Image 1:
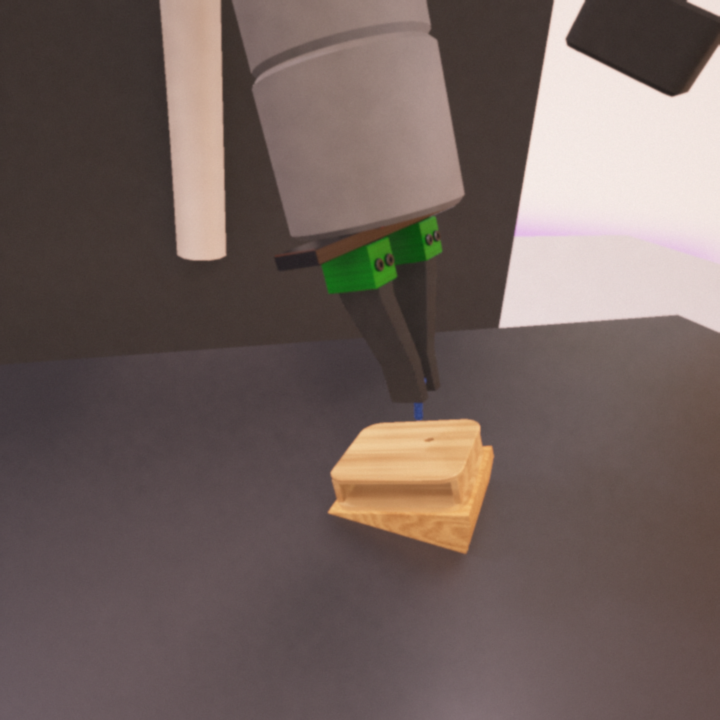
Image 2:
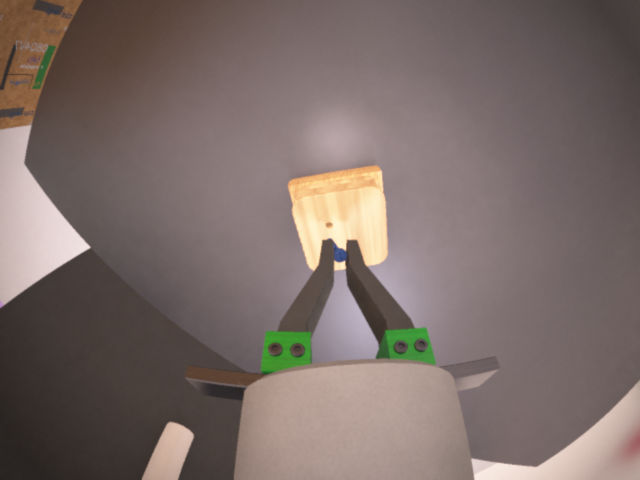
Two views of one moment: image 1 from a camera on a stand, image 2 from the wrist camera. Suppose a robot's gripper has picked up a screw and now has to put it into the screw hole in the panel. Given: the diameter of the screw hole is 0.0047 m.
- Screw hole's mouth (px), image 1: (428, 439)
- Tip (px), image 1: (418, 417)
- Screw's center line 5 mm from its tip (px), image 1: (418, 410)
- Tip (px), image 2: (329, 240)
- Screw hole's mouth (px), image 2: (329, 225)
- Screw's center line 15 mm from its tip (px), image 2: (336, 250)
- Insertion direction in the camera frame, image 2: [0.00, -0.62, 0.79]
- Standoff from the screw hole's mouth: 11.6 mm
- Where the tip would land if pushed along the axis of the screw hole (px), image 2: (329, 229)
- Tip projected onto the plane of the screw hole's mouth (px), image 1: (423, 439)
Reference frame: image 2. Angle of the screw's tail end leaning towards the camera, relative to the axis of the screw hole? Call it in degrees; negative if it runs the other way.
16
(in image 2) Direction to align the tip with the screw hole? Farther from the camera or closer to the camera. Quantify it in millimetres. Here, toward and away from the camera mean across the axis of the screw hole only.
3.1 mm closer
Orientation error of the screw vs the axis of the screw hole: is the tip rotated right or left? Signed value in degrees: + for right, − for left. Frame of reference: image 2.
-14
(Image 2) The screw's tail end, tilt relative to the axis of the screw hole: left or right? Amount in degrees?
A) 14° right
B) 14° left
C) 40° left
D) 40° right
A
